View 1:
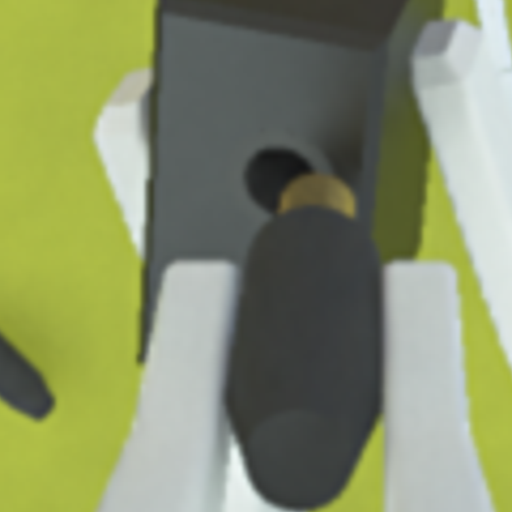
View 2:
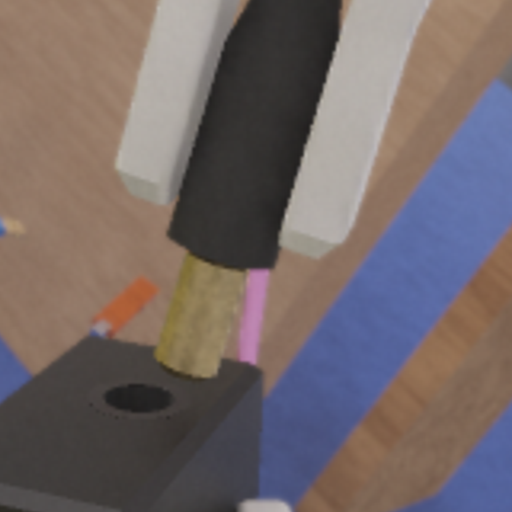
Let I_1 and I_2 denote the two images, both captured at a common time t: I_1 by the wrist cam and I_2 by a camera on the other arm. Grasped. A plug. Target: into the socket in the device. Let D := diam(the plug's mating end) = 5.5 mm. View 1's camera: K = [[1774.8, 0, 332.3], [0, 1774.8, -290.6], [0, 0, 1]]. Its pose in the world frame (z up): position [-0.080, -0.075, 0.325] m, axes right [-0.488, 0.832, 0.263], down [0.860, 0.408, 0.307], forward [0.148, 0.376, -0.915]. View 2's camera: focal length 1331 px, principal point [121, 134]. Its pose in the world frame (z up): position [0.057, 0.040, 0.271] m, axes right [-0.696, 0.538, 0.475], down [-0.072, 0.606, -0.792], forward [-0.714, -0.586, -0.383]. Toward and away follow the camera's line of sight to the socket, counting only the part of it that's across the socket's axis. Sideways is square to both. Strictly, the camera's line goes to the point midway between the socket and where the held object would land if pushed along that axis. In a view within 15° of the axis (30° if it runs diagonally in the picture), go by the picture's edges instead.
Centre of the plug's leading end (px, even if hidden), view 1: [318, 204]
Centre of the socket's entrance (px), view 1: [281, 181]
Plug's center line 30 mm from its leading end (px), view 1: [302, 416]
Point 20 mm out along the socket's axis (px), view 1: [197, 332]
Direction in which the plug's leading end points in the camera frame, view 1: [0.02, -0.13, 0.99]
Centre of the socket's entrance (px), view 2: [139, 398]
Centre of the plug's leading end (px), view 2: [182, 372]
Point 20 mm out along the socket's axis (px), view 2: [145, 170]
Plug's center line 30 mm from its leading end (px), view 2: [289, 29]
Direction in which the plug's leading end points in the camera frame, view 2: [-0.28, 0.95, 0.15]
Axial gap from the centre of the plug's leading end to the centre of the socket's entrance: 2.9 mm
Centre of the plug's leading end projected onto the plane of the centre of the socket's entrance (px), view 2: [181, 404]
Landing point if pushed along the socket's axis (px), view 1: [327, 185]
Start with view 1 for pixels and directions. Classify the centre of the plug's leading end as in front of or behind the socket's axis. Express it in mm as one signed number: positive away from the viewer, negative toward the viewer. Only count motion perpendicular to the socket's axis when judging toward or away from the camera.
-1.8
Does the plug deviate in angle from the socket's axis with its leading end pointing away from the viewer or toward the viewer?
Away
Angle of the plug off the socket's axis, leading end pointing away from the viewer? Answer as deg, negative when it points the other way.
12.3
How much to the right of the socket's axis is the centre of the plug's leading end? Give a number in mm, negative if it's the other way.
3.2
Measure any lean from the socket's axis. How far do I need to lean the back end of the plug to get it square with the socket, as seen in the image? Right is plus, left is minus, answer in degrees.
-8.8°
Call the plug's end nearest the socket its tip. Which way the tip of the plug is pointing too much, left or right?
It points too much to the left.
